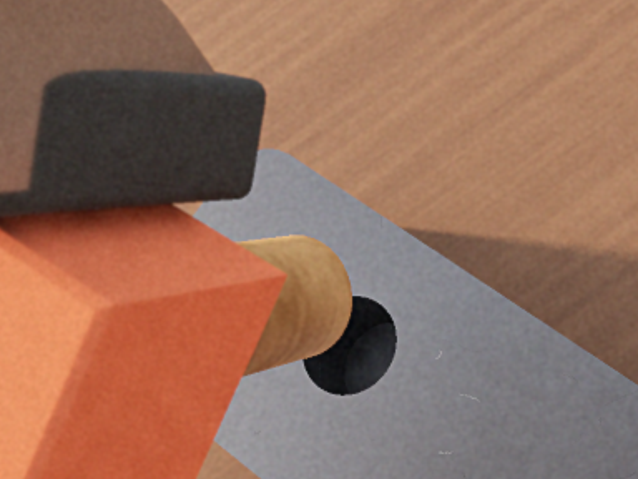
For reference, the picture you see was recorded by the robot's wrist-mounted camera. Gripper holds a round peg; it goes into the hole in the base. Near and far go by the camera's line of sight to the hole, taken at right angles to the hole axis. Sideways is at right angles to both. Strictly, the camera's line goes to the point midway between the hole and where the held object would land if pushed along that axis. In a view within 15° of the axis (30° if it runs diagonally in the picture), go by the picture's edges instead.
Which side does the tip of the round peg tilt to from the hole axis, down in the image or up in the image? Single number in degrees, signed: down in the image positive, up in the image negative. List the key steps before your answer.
Tip at (297, 296)
20 mm back along its center line: (127, 331)
If it were straight, that would be at (162, 212)
The difference has a component of 120.2 px down in the image
At about 16.51 px/mm, that's 120.2 / 16.51 = 7.3 mm
Its rear end leans asin(7.3 / 20) = 21° that way, so its tip points up in the image
=> -21
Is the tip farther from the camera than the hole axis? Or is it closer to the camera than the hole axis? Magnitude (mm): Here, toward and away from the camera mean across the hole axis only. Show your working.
Tip at (297, 296), hole at (349, 345)
Gap along the axis ≈ 26.3 mm
Pushed straight in, it lands at (415, 369)
Its miss has a component of 69.2 px closer to the camera
Scale that way ≈ 9.46 px/mm
Offset = 69.2 / 9.46 = 7.3 mm
=> 7.3 mm closer
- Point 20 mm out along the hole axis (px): (255, 289)
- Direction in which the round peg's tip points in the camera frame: [0.32, 0.00, 0.95]
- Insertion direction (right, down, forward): [0.23, 0.37, 0.90]
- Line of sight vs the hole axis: 27 degrees
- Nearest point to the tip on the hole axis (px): (219, 268)
